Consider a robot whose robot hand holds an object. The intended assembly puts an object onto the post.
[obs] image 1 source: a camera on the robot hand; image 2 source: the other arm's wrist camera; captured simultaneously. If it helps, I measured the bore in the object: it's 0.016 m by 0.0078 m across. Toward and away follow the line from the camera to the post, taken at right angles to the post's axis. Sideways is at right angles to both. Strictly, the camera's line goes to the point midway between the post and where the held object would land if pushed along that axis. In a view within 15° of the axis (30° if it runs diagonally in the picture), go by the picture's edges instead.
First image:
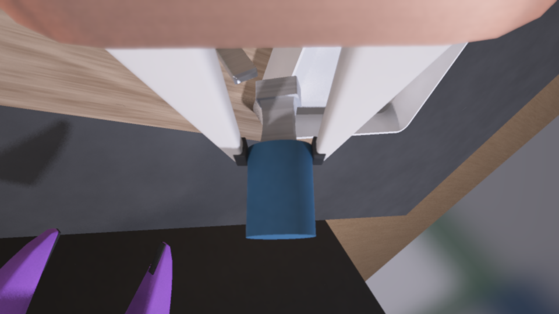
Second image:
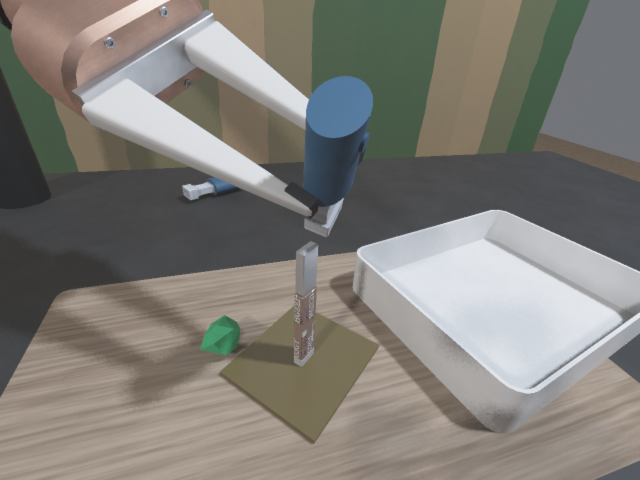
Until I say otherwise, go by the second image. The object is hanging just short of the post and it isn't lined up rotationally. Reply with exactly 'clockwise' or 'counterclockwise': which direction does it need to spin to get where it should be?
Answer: clockwise
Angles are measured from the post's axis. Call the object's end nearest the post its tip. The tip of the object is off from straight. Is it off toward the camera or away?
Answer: away
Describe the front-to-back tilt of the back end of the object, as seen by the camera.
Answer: Leaning toward the camera
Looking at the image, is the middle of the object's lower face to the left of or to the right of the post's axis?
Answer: Right
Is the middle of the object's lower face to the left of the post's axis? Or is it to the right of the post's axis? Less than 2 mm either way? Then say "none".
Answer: Right
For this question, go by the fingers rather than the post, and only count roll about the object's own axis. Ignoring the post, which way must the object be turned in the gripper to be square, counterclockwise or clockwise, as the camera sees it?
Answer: It must be turned clockwise in the gripper.
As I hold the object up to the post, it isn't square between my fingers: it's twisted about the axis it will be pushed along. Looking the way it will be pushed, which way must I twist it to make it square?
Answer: Clockwise
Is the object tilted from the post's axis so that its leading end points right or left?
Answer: Left
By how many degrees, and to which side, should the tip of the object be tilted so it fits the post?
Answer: 2° to the right
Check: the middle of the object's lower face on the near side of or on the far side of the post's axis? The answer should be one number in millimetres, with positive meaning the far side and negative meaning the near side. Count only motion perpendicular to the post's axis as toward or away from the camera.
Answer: 11
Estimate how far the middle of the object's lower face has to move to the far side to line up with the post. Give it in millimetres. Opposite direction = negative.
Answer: -11
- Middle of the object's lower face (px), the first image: (278, 84)
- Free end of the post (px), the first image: (246, 77)
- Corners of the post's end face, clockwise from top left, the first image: (236, 78), (256, 70), (257, 76), (237, 84)
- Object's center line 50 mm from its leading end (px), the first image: (279, 170)
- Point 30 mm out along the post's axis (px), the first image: (268, 109)
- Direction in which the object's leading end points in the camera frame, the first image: [-0.01, -0.94, 0.33]
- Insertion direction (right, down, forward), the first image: [-0.44, -0.68, 0.59]
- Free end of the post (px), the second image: (307, 246)
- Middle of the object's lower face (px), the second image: (323, 217)
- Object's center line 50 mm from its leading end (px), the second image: (331, 162)
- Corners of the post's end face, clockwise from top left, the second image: (298, 249), (310, 240), (316, 243), (304, 252)
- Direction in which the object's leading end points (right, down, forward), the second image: [-0.07, 0.44, 0.89]
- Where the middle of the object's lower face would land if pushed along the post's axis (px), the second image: (321, 237)
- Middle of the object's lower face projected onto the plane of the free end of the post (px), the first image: (268, 71)
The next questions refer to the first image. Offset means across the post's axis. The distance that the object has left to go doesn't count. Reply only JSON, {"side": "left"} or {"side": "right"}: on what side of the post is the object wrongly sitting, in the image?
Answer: {"side": "right"}
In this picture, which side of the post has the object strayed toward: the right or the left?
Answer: It has strayed toward the right.
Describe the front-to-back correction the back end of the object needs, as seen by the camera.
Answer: Leaning toward the camera
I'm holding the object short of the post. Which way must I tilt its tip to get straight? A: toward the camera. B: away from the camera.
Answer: B
